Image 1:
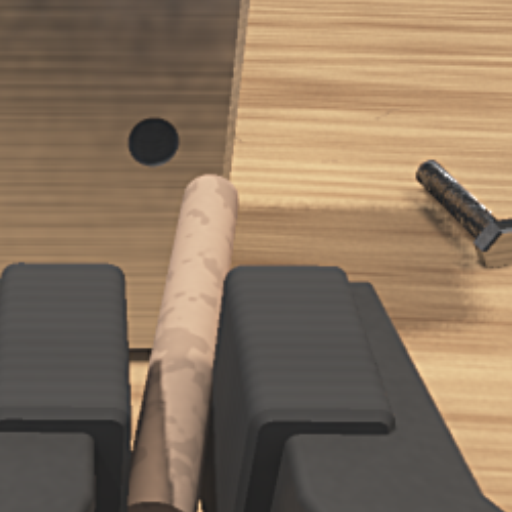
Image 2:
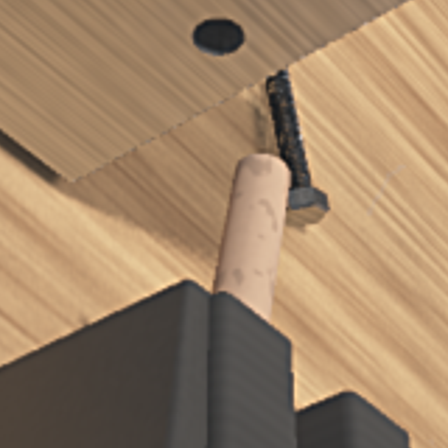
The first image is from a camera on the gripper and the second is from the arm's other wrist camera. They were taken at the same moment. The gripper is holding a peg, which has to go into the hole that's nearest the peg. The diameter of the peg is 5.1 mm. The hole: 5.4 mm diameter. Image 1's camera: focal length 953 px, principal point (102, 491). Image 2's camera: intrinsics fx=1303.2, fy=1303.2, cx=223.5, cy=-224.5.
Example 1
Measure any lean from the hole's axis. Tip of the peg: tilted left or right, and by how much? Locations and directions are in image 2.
Right by 8.3°

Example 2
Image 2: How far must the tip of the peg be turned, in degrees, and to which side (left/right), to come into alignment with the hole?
8.3 degrees, left

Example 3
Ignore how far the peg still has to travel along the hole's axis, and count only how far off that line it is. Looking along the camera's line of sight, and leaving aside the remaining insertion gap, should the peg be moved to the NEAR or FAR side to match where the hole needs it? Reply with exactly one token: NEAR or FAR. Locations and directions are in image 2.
NEAR

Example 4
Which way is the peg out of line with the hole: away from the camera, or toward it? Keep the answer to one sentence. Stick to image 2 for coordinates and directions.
It is out of line away from the camera.

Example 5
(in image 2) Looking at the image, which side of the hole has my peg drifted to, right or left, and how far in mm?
Right, 4 mm

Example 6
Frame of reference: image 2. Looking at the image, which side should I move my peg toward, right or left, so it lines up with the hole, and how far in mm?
Left, 4 mm

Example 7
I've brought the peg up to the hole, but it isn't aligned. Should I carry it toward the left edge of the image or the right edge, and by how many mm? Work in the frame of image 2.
The left edge, 4 mm

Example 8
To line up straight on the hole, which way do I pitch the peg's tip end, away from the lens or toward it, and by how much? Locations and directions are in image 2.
Toward the lens, 6.4°

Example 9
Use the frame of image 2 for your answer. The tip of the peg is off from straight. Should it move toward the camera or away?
toward
